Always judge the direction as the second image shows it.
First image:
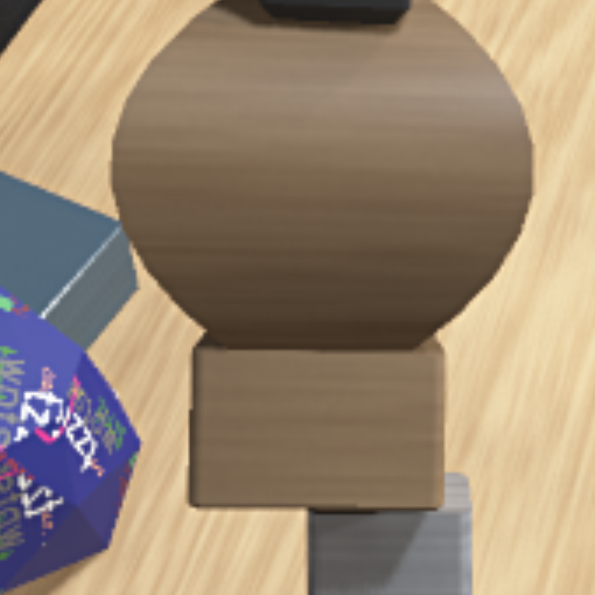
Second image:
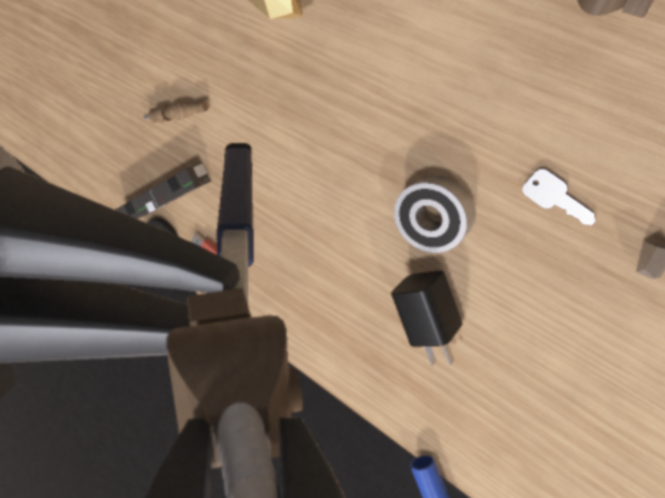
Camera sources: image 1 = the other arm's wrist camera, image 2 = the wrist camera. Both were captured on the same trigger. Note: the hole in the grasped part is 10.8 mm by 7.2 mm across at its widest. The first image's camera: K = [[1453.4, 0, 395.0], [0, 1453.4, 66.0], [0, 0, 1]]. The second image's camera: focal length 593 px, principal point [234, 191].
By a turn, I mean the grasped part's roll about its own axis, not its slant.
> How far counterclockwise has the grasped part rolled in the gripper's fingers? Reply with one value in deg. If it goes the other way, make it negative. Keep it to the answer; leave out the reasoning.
+3
